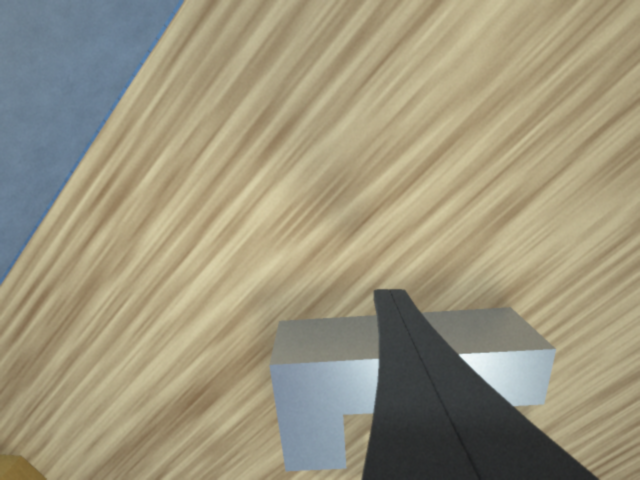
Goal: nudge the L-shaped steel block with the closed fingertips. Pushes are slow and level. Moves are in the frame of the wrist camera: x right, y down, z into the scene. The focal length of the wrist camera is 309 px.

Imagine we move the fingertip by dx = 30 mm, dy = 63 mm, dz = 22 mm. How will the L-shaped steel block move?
It slides, and turns clockwise by about 35° (seen from above).
